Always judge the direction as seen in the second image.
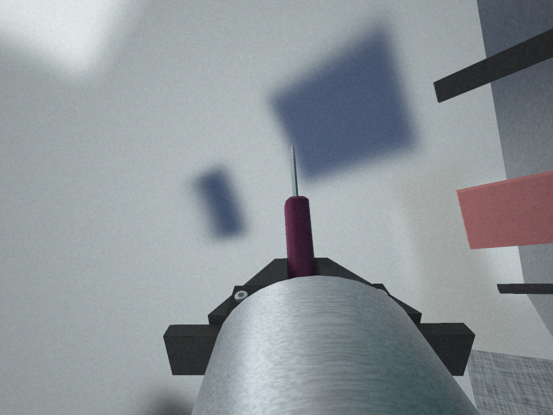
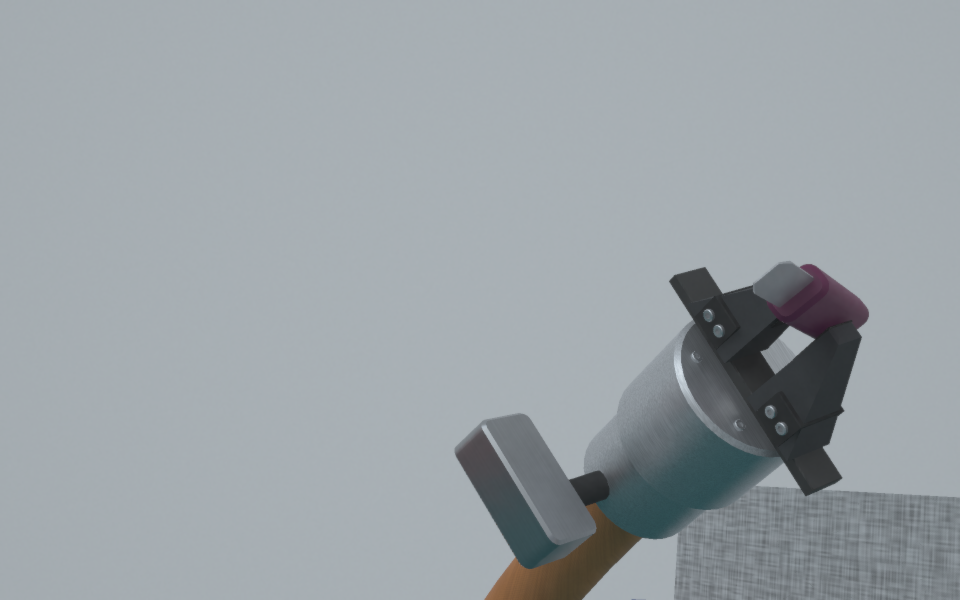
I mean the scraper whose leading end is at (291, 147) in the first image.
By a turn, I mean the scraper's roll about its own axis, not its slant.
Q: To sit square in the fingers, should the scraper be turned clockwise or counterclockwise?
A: clockwise

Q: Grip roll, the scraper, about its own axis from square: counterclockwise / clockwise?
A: counterclockwise
